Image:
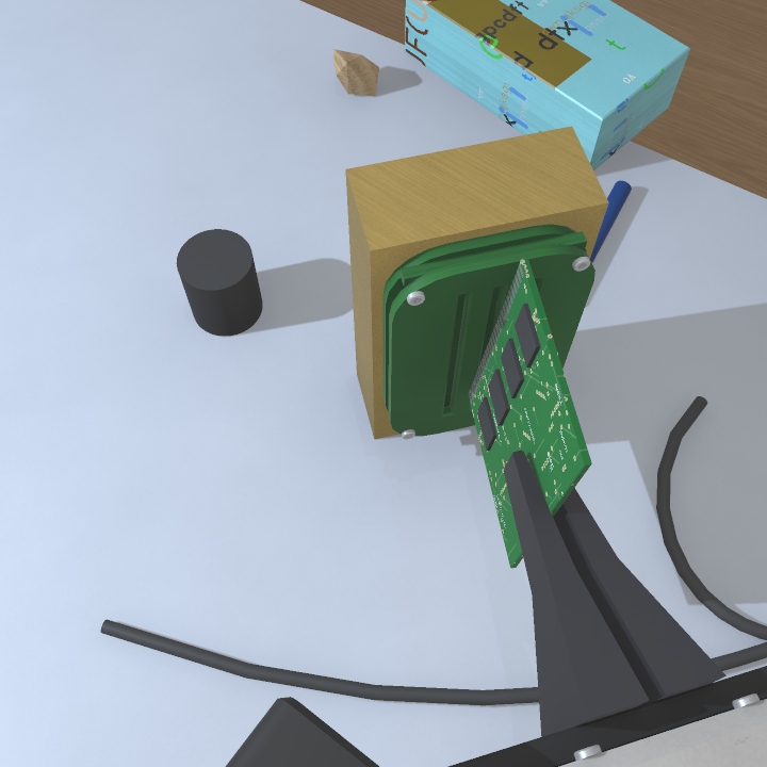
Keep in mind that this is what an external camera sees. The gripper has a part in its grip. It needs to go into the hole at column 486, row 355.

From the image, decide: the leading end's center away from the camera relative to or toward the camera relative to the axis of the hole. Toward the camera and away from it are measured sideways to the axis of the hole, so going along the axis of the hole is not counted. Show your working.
Leading end at [494, 333], hole at [486, 355]
Gap along the axis ≈ 0.4 mm
Pushed straight in, it lands at [493, 332]
Its miss has a component of 19.6 px toward the camera
Scale that way ≈ 1.81 px/mm
Offset = 19.6 / 1.81 = 10.8 mm
So: toward
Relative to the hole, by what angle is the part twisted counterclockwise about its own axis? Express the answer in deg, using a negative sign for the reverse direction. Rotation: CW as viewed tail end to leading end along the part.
-7
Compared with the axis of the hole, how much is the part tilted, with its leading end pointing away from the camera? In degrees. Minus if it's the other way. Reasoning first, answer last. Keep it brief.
If it were straight, the part would be seen about 61° from end-on
It's seen about 59° from end-on
Its tail end leans 61 - 59 = 2° toward the camera, so its leading end points away from the camera
So: 2
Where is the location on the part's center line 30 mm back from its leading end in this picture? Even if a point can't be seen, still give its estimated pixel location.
[522, 437]
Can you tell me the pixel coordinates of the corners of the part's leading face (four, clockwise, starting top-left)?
[520, 260], [526, 260], [473, 391], [468, 391]
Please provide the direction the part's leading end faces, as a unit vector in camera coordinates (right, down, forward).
[-0.16, -0.86, 0.49]
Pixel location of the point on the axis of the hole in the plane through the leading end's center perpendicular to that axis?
[487, 356]
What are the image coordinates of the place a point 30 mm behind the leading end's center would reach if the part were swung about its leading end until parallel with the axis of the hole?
[531, 436]
